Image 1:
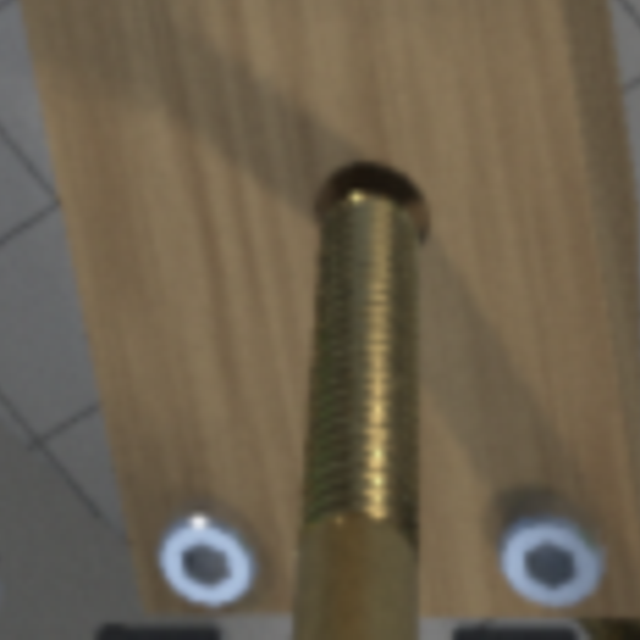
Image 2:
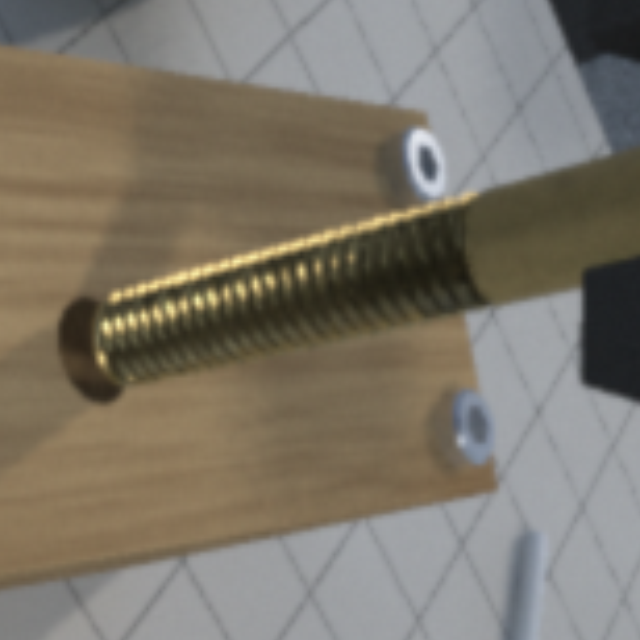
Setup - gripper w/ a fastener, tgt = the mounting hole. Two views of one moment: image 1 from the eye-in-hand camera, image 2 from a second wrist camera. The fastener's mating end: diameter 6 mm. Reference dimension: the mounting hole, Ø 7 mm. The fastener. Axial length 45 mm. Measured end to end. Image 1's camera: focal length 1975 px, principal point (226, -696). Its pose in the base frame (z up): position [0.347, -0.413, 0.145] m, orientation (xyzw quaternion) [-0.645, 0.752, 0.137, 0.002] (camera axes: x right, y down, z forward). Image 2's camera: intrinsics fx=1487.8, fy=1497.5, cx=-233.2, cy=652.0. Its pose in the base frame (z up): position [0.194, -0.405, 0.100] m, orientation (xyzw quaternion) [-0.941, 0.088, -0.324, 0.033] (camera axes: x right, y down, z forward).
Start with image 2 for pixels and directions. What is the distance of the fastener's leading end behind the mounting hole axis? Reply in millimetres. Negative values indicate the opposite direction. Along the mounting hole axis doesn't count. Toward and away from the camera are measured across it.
0
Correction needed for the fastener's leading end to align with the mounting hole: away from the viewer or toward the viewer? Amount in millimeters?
0 mm
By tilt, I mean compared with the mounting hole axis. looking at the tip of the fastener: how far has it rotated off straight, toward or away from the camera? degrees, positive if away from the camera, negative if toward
+1.7°
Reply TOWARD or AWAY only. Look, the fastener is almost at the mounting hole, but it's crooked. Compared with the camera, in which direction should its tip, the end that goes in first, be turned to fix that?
TOWARD
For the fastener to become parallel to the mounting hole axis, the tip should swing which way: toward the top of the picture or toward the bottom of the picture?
Down
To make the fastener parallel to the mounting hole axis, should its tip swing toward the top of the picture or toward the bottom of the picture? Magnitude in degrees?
4.6 degrees down
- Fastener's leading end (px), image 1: (368, 237)
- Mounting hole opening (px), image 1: (372, 213)
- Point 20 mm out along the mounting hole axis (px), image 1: (330, 470)
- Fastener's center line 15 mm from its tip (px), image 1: (362, 430)
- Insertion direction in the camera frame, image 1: [0.18, -0.20, 0.96]
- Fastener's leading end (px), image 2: (121, 341)
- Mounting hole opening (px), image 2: (94, 351)
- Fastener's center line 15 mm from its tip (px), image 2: (338, 287)
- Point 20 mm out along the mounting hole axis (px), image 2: (385, 246)
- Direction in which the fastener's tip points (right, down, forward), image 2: [-0.61, 0.03, 0.79]
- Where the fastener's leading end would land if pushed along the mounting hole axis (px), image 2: (94, 351)
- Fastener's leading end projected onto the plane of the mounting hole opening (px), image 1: (372, 213)
